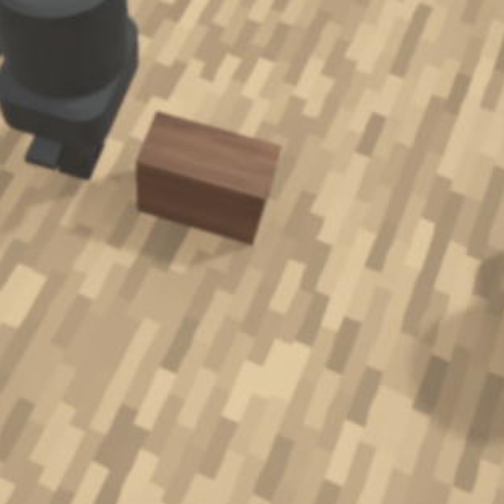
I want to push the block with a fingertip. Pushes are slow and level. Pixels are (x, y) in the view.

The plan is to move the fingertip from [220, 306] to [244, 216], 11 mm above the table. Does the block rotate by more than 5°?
Yes.

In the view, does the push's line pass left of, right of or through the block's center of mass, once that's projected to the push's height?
Right of it

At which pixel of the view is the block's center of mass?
[205, 180]
